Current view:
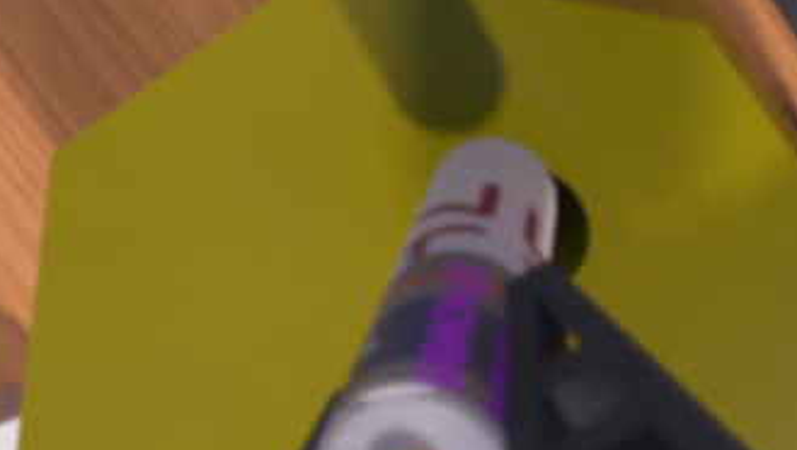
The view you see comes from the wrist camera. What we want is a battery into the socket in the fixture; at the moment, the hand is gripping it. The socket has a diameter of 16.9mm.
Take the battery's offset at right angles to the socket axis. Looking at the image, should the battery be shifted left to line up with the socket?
No

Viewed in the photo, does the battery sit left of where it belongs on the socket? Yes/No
Yes

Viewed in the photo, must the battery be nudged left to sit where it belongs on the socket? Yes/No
No

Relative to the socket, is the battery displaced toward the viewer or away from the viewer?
Toward the viewer

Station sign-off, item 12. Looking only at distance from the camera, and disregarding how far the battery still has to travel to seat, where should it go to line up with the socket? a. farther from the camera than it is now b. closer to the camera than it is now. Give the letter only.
a

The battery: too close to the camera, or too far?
Too close
